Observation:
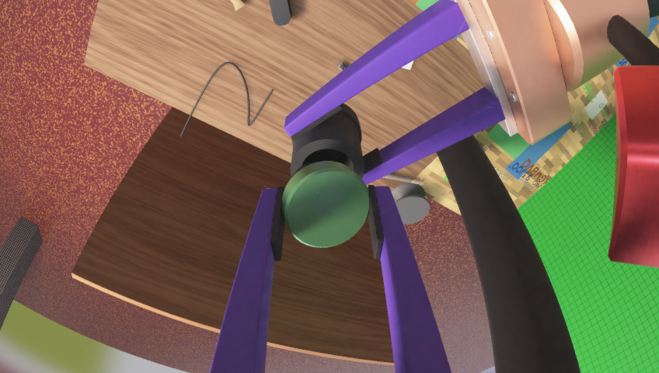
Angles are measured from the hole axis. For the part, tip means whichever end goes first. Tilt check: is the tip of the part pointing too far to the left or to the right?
left
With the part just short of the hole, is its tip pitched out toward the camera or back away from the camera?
Back away from the camera
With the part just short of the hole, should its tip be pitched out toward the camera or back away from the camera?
Out toward the camera
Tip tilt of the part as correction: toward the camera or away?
As correction, the tip should be tilted 18° toward the camera.
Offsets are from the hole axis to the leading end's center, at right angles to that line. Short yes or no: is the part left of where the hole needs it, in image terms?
Yes
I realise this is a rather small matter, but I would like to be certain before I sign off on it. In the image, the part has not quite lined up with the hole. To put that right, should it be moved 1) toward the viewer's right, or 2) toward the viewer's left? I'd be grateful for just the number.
1
